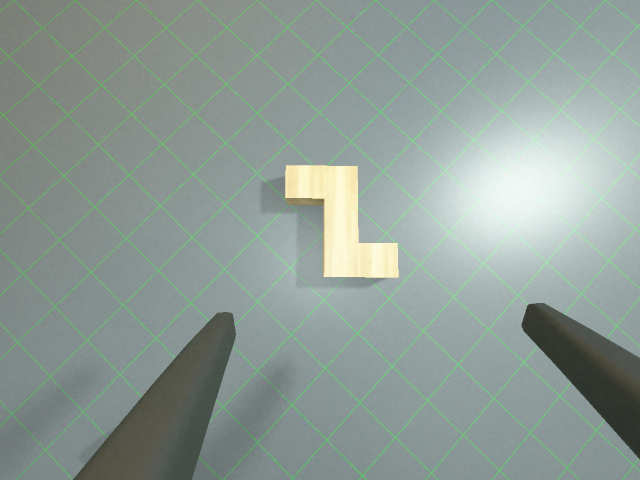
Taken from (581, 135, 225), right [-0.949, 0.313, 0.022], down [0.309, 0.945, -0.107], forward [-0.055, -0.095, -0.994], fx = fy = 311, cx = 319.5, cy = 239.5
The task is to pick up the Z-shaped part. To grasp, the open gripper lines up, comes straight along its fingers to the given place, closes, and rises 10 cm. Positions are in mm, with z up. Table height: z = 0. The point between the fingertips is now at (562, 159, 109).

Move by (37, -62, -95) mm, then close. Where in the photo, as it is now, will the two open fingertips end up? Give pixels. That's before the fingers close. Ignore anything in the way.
(190, 230) and (347, 227)

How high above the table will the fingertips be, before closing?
14 mm

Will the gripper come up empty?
Yes

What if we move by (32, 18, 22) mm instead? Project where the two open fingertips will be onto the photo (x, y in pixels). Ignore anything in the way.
(122, 435) and (497, 420)

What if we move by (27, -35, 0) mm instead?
(135, 255) and (423, 248)
